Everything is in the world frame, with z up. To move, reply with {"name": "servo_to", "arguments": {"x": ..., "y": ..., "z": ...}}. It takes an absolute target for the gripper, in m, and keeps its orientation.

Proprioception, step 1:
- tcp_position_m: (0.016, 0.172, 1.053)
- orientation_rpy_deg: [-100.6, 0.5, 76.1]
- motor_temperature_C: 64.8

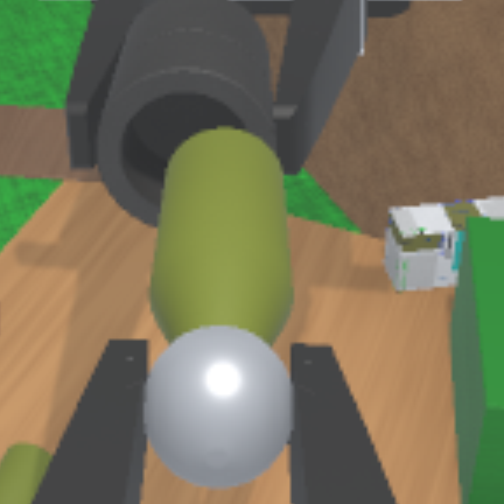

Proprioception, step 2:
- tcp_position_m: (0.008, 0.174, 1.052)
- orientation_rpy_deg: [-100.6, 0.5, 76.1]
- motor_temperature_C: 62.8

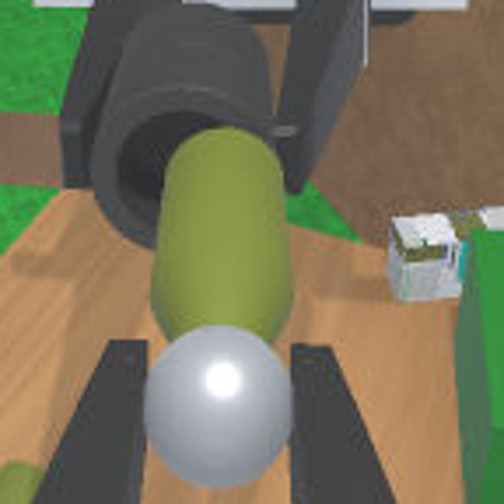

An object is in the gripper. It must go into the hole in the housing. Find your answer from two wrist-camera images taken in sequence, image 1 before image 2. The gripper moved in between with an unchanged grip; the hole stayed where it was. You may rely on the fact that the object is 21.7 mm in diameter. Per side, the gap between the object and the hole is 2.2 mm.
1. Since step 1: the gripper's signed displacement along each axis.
(-0.008, 0.002, -0.001)
